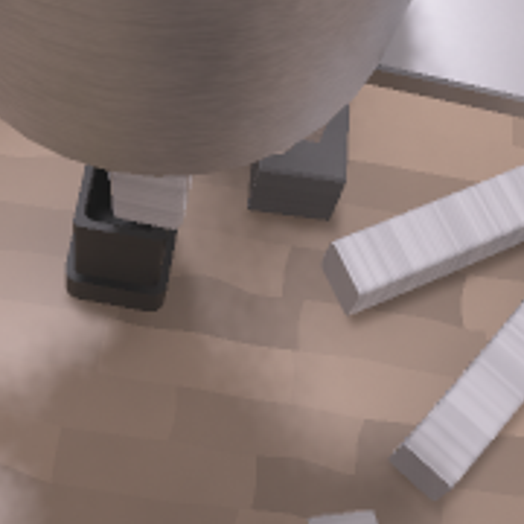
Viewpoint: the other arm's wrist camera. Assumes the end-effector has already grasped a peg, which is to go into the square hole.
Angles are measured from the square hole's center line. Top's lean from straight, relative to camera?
12° toward the camera.
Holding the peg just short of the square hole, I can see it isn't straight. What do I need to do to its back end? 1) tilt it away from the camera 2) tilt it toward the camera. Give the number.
1
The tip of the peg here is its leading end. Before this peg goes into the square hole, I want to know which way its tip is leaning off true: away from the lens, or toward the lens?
Away from the lens
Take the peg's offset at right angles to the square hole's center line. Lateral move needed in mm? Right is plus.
-5.4 mm
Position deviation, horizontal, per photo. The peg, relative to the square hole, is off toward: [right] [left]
Right
